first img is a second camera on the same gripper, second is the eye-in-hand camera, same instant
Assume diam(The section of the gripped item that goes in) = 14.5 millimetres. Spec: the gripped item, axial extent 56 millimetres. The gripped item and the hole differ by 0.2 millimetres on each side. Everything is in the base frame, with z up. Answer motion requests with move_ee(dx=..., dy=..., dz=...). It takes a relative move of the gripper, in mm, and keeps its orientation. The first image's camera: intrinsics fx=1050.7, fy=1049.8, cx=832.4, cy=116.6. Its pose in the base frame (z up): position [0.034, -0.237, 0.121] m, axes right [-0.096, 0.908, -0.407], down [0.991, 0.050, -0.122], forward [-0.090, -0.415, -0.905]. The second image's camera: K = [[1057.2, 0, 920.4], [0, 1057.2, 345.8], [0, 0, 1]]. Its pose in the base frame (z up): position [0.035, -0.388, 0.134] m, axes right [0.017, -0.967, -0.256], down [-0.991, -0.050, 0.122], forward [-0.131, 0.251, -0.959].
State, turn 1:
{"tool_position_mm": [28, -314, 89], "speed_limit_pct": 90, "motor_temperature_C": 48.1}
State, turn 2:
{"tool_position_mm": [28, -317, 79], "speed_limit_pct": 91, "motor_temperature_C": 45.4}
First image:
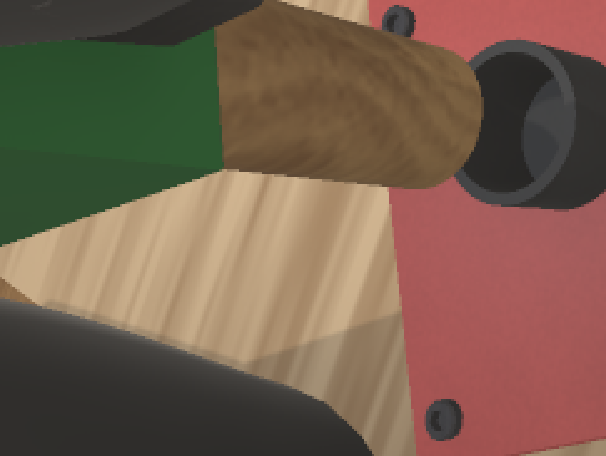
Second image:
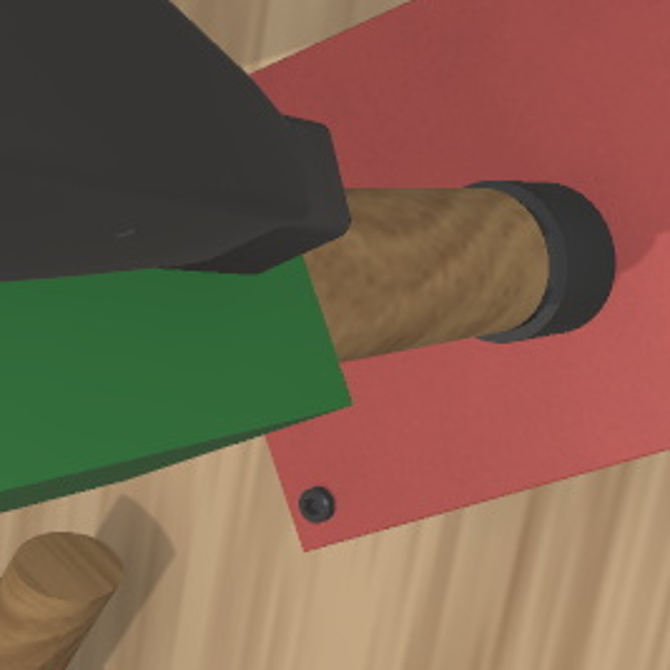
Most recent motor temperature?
45.4 C

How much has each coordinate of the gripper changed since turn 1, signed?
[0, -3, -10]
